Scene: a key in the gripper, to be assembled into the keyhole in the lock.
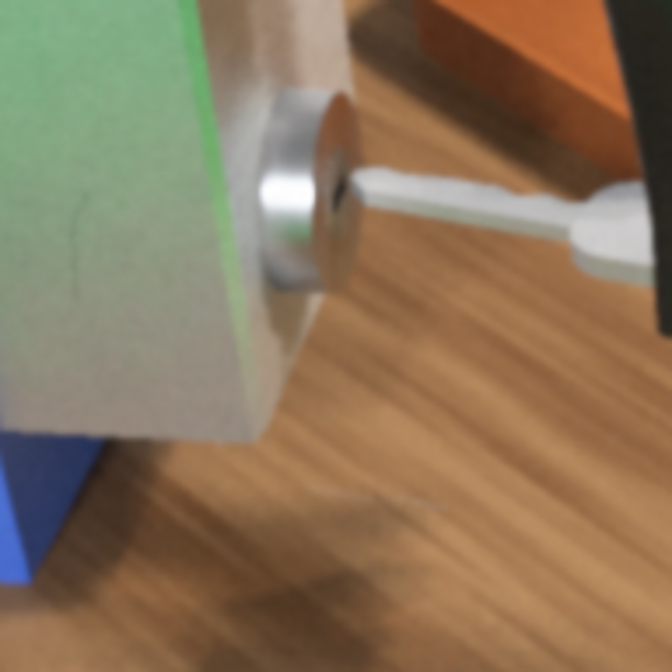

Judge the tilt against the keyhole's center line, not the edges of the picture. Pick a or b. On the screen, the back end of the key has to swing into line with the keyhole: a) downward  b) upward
b
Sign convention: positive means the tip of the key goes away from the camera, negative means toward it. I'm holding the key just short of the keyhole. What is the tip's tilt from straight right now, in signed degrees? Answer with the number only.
11
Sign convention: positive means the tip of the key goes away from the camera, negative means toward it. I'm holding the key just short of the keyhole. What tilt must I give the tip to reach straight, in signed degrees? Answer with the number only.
-11
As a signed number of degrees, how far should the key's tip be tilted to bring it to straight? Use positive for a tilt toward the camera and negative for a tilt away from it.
+11°
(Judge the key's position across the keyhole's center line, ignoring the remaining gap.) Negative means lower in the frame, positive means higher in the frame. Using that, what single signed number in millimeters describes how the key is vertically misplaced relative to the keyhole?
+2 mm
